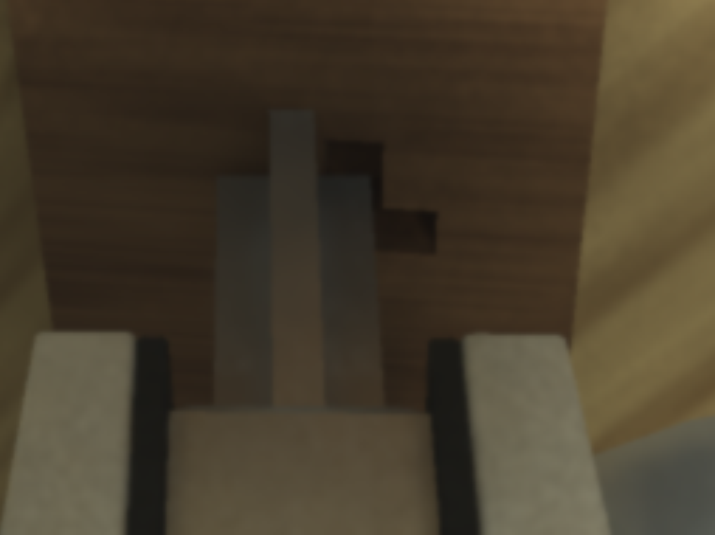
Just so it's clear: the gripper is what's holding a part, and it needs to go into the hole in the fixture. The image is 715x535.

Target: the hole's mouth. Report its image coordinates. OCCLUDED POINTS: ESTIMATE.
(353, 196)

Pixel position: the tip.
(293, 161)

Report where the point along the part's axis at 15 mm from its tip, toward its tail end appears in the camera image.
(298, 394)

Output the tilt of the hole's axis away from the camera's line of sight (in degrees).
50

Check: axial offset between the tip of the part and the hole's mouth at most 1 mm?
Yes

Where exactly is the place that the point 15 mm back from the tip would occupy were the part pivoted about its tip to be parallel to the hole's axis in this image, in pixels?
(275, 392)

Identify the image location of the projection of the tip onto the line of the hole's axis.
(353, 203)

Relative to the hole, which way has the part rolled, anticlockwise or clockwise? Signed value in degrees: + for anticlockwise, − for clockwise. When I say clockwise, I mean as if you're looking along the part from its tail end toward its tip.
0

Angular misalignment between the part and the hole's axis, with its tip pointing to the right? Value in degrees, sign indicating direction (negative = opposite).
-5

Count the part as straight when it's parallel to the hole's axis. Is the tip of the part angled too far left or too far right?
Too far left

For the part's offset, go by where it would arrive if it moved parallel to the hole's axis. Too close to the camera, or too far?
Too close.

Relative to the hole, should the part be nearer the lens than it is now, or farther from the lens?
Farther
